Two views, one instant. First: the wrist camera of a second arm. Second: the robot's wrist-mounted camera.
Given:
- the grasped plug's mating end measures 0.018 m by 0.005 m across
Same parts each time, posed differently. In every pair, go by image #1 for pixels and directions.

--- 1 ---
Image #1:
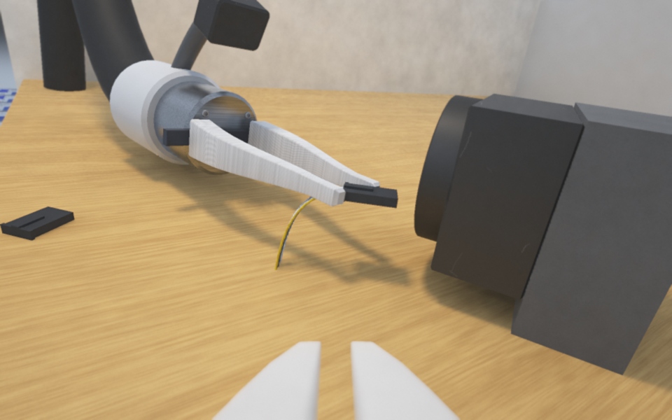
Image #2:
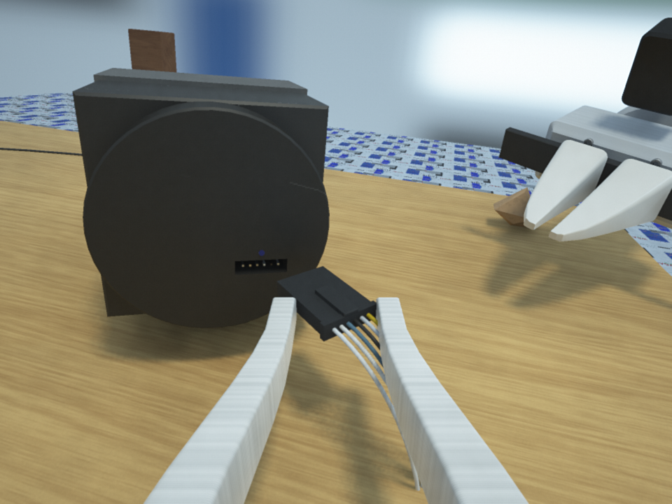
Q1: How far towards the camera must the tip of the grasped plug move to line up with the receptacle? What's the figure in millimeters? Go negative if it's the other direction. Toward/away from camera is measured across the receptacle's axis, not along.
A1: -11.0
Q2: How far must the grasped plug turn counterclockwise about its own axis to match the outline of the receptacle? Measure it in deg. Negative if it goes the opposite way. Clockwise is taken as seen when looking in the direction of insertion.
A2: -5
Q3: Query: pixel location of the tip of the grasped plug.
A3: (397, 198)
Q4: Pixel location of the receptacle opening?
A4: (425, 199)
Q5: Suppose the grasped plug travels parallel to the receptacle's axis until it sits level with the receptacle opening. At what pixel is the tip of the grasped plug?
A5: (419, 204)
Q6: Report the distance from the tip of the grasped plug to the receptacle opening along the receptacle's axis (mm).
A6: 12.2

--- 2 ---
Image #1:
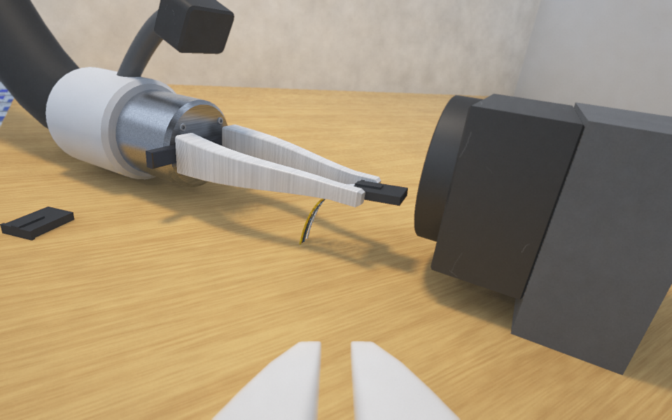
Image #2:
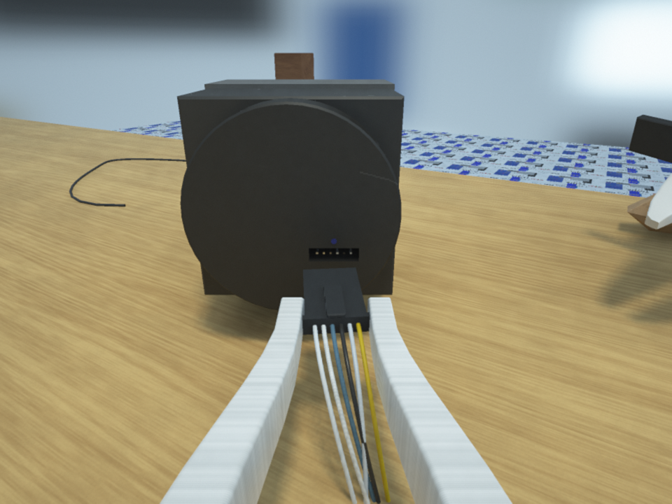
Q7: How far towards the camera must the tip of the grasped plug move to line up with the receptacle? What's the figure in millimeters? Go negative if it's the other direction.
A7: +2.1
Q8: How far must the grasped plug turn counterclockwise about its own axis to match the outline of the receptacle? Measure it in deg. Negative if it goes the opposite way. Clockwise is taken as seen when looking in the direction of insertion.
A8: 0
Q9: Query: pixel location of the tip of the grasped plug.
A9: (404, 196)
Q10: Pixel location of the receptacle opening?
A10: (425, 199)
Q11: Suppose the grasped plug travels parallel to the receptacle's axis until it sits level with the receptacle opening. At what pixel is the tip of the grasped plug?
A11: (425, 202)
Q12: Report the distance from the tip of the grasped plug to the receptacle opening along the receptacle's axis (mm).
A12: 11.9

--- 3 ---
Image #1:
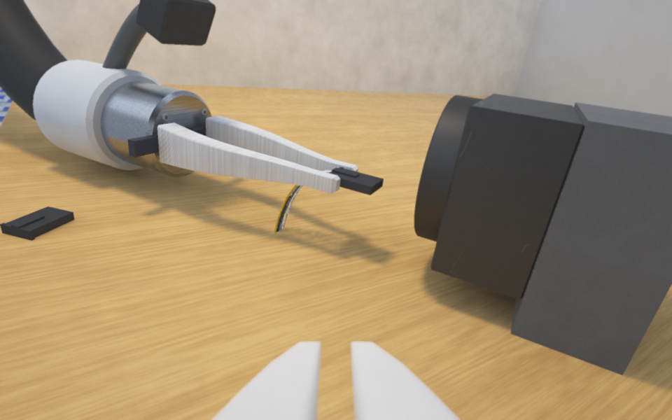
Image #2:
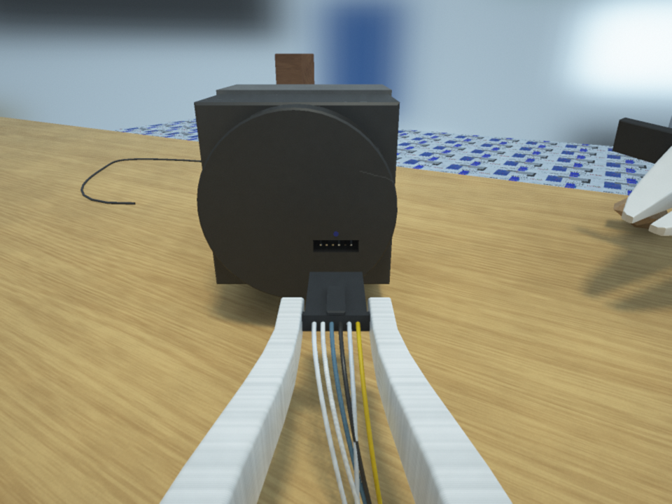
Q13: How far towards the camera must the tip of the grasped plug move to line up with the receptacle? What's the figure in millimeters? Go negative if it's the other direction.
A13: 0.0
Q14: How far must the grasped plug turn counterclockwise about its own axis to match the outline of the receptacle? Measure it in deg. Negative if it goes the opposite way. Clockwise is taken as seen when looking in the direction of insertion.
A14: 0
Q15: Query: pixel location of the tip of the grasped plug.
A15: (377, 186)
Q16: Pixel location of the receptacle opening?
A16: (425, 199)
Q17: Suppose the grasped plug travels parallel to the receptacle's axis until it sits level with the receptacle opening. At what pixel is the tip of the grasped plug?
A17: (425, 199)
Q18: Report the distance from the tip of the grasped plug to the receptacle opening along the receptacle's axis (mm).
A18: 27.5

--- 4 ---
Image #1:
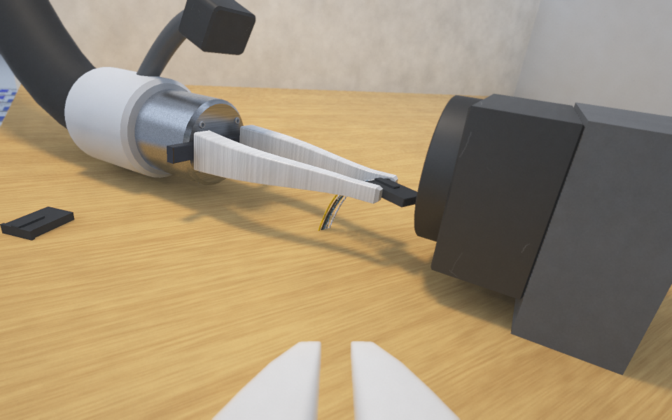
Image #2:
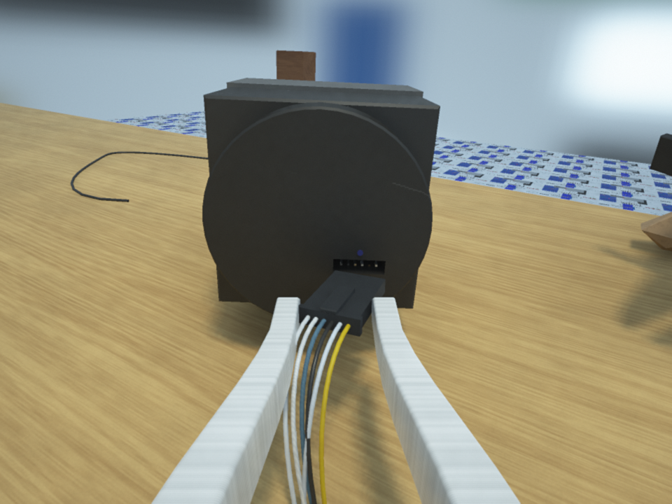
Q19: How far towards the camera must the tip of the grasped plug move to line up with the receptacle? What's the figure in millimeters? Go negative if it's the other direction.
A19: +0.7
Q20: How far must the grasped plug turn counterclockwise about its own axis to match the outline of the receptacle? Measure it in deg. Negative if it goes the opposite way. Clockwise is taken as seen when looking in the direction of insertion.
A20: -3
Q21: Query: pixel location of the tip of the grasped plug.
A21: (413, 201)
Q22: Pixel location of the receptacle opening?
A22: (425, 199)
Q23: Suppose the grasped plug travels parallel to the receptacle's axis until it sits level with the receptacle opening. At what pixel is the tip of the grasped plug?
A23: (424, 204)
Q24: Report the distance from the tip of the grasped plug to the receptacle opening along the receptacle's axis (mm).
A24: 6.0

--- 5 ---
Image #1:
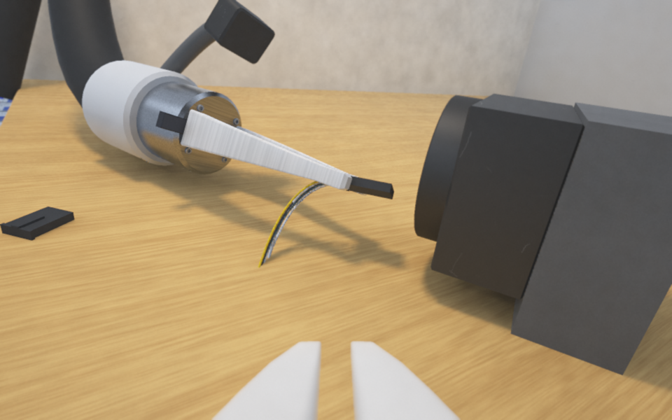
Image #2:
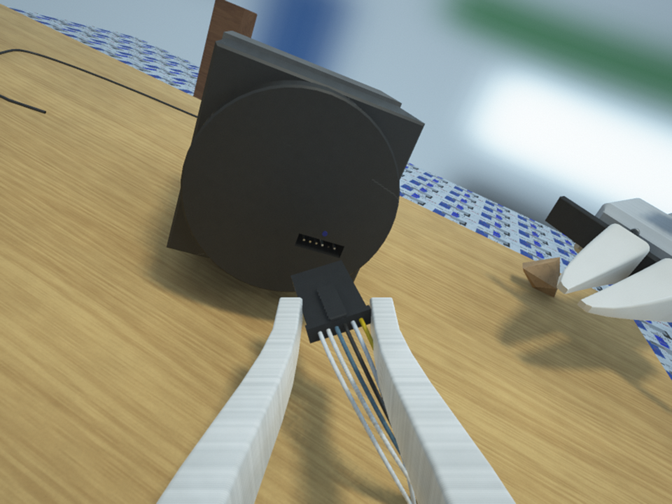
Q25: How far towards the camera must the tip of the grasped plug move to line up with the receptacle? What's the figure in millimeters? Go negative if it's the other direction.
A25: +2.7
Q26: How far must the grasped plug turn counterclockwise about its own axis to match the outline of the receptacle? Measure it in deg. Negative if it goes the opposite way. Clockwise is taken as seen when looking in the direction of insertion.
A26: -32
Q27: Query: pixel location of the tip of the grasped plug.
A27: (392, 192)
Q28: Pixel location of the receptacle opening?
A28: (425, 199)
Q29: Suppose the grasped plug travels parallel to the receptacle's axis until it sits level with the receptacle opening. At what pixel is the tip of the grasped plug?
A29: (426, 201)
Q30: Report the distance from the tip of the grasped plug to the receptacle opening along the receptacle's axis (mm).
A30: 19.2
